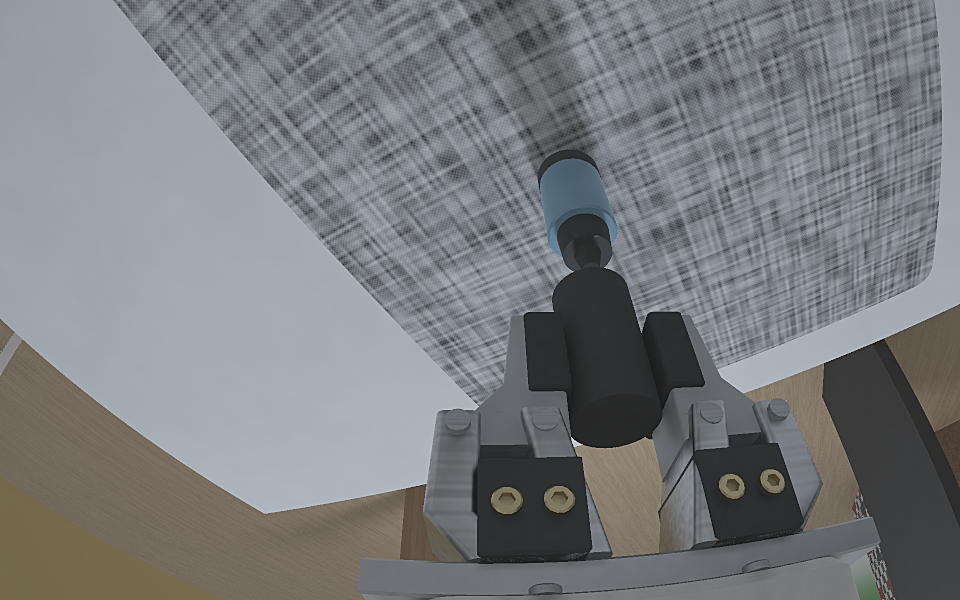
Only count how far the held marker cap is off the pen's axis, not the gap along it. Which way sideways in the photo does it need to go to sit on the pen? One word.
right

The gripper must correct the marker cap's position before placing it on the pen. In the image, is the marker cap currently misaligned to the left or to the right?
To the left

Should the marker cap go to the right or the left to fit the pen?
It should go to the right.
